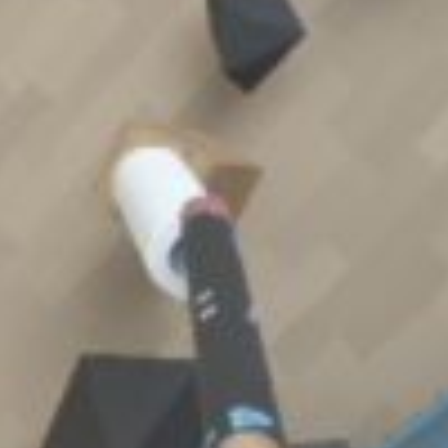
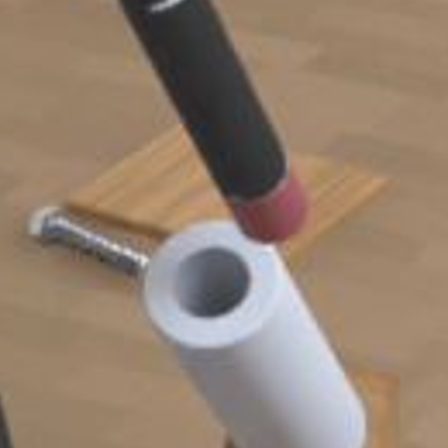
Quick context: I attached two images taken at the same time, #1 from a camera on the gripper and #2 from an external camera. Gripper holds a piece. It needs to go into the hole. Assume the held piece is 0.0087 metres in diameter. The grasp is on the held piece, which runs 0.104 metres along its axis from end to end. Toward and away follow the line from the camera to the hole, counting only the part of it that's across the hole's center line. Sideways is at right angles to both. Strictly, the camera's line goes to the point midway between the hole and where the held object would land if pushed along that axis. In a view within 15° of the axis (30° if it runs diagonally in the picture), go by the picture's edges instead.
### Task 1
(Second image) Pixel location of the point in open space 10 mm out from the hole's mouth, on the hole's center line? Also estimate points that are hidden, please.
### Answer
(189, 248)
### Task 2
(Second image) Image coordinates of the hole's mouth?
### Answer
(211, 282)
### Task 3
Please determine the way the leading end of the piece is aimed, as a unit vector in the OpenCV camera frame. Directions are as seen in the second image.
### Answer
[0.07, 0.50, 0.86]
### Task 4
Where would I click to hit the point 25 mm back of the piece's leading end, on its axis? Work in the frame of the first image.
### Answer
(213, 266)
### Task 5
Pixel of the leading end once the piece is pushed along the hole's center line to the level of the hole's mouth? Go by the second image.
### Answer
(293, 252)
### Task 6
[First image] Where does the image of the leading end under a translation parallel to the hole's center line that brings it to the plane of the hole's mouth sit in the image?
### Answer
(193, 201)
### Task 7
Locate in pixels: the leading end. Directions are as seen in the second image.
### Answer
(274, 217)
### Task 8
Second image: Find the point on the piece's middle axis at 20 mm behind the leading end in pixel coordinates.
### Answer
(226, 121)
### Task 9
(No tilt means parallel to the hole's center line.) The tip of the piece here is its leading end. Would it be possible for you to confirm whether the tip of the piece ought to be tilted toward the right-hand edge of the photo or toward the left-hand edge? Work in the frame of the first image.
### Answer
It ought to be tilted toward the left-hand edge.
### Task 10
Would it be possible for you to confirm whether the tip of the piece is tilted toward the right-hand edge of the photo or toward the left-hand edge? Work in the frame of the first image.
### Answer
It is tilted toward the right-hand edge.
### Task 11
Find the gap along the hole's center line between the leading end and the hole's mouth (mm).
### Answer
9.8
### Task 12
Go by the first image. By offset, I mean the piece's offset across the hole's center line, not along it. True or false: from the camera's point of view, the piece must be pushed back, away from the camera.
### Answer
True
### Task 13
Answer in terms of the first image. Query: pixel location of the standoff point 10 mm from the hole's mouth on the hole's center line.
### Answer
(204, 275)
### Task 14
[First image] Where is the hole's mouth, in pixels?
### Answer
(193, 256)
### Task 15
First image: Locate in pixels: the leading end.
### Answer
(203, 217)
